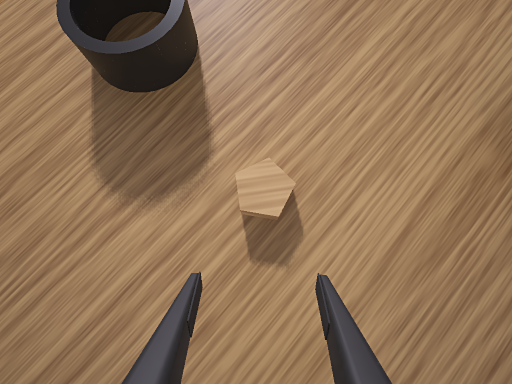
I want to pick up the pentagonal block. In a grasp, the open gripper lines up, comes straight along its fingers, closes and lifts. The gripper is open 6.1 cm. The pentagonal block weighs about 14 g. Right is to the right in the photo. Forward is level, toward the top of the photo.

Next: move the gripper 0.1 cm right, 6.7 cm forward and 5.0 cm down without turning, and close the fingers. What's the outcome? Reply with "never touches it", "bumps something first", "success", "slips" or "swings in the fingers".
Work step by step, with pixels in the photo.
Open fingertips: (219, 183) and (299, 184)
Their height above the table: 1.0 cm
Way in: clear.
The fingers overlap it by 1.6 cm from their tips.
Width at the pads: 4.4 cm
Once gripped, the pads press on it about 5° from head-on.
Weight: about 14 g
Center of mass: (263, 190)
The pads can hold that.
Answer: success
